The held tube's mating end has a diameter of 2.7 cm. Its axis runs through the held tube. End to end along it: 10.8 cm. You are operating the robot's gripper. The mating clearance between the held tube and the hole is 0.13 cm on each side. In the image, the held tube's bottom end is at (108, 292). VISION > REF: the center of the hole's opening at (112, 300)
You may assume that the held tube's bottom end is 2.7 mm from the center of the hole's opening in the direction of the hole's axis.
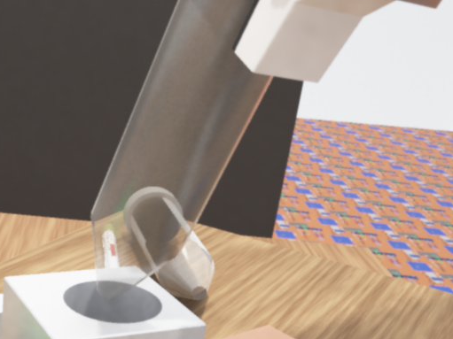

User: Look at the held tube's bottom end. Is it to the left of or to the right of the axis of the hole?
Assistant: left
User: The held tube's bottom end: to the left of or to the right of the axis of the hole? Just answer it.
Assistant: left
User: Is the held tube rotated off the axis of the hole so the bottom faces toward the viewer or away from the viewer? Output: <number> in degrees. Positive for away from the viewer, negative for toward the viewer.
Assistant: 15
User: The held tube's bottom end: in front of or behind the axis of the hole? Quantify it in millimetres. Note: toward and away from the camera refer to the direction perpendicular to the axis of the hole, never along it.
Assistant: 0.4 mm in front
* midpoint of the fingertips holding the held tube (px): (231, 19)
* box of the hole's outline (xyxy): [62, 280, 162, 323]
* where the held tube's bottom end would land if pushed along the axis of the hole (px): (107, 300)
